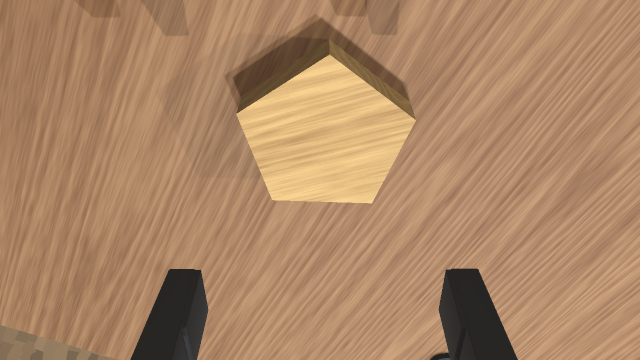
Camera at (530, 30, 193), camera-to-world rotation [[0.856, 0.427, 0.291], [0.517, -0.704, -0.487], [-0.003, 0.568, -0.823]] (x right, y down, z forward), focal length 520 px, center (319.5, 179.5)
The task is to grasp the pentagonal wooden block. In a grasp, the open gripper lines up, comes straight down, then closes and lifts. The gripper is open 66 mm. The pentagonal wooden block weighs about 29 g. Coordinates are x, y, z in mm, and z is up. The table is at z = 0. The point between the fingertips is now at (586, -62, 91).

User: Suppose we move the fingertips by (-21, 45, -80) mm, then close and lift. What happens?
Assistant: The fingers miss it, and close on air.

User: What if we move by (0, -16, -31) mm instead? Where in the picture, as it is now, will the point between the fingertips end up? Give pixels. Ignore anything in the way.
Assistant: (298, 251)

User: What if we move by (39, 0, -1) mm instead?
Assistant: (434, 335)

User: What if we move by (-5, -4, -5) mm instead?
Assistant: (299, 278)

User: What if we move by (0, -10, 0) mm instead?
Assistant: (305, 310)

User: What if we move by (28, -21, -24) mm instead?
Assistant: (358, 305)

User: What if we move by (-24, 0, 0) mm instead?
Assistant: (247, 257)

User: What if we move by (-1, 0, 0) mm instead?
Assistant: (321, 289)
